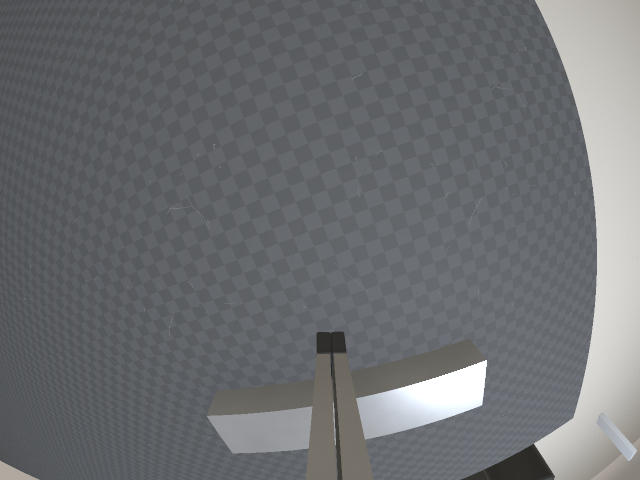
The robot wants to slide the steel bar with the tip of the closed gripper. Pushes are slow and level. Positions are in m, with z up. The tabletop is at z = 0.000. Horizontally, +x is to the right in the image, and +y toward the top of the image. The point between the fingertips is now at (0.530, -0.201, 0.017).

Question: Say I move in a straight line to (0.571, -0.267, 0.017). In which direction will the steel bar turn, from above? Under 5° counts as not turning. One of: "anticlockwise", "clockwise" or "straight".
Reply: clockwise

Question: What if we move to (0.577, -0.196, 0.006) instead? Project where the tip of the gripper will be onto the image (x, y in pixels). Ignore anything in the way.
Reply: (409, 324)

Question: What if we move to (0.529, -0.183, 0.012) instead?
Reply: (328, 312)

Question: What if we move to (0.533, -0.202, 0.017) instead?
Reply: (335, 347)

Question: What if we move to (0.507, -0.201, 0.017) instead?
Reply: (287, 345)

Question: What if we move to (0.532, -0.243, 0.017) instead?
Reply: (332, 399)
